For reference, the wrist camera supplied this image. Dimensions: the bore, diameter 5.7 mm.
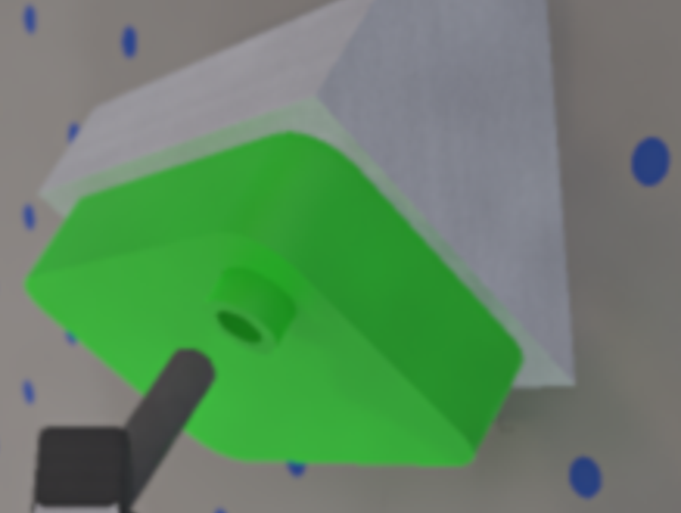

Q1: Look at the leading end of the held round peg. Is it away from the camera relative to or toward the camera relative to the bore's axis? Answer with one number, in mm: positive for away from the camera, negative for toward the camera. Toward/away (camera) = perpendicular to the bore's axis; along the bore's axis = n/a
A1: 0.7
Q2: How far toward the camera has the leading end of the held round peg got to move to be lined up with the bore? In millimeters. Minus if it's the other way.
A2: 0.7
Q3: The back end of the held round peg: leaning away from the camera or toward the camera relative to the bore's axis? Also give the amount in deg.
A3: 14° toward
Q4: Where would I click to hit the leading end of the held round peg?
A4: (198,360)
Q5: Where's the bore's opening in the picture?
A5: (239,327)
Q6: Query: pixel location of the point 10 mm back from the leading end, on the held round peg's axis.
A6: (154,425)
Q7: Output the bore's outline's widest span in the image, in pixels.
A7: 52
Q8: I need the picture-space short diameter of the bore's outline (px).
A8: 21
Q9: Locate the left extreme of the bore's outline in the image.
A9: (217,313)
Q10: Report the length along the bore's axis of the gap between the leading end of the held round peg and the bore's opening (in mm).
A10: 5.6
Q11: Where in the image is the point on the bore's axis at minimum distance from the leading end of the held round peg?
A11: (214,368)
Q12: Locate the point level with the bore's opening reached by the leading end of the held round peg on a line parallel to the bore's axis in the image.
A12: (222,320)
